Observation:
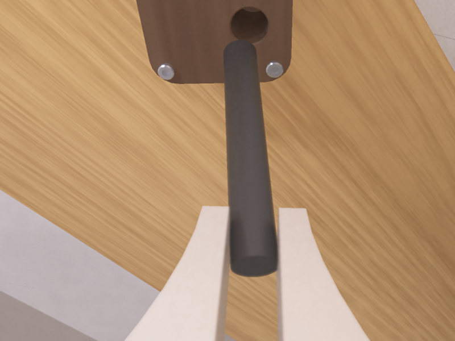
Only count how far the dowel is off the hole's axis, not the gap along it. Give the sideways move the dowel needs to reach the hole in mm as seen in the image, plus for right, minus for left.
+1.9 mm

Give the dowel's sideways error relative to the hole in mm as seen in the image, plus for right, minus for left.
-1.9 mm

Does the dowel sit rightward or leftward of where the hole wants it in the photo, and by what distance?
Leftward, 1.9 mm

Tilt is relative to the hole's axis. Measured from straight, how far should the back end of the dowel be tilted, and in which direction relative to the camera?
8.7°, toward the camera

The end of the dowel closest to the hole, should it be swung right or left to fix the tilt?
It should be swung right.

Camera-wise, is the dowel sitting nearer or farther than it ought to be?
farther

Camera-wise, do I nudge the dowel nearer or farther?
nearer
